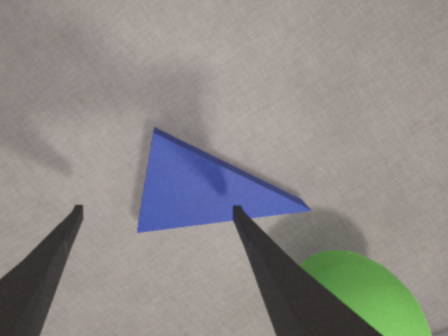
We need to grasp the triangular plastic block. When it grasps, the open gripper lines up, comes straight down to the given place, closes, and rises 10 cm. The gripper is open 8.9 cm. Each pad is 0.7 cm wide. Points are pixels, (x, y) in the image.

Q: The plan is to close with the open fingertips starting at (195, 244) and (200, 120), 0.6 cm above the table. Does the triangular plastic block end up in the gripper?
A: Yes
